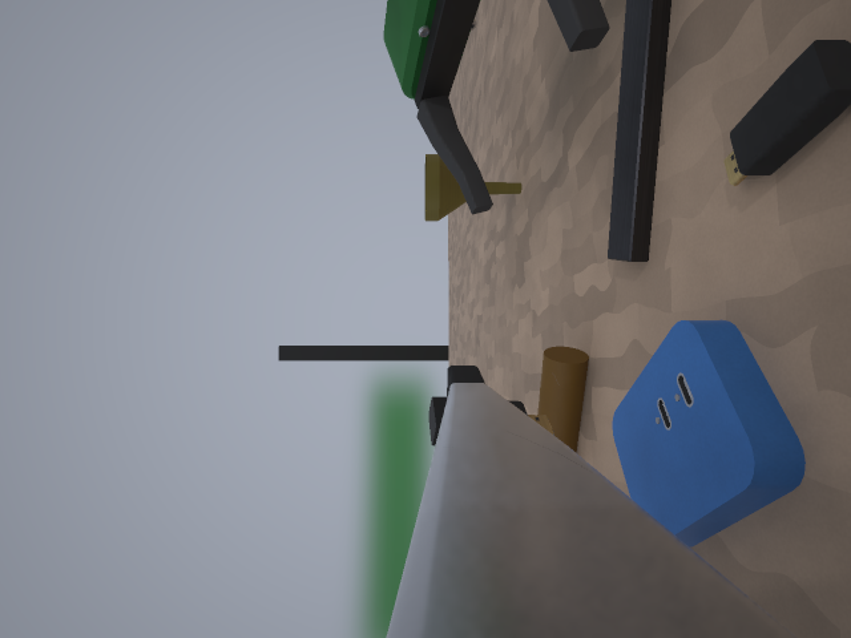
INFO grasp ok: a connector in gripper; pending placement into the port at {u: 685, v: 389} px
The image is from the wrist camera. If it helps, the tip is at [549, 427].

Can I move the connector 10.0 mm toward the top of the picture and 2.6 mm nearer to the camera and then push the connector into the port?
Not yet. Tilt the connector's rear end 4° toward the bottom of the picture and 7° further from the camera, pivoting on its tip. Roll it 20° clockwise, as seen from its rear end. Then make that move, and guide it straight in.

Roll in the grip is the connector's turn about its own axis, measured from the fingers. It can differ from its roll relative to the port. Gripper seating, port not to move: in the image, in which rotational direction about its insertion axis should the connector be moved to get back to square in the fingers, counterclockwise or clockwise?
Counterclockwise

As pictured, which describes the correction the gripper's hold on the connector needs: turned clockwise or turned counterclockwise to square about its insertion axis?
It needs to be turned counterclockwise.

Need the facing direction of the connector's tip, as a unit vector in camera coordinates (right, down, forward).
[0.99, 0.09, 0.11]

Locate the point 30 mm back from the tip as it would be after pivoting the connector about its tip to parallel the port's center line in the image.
[438, 427]

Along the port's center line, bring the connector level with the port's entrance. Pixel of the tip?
[683, 427]

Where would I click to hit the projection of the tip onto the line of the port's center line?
[550, 389]
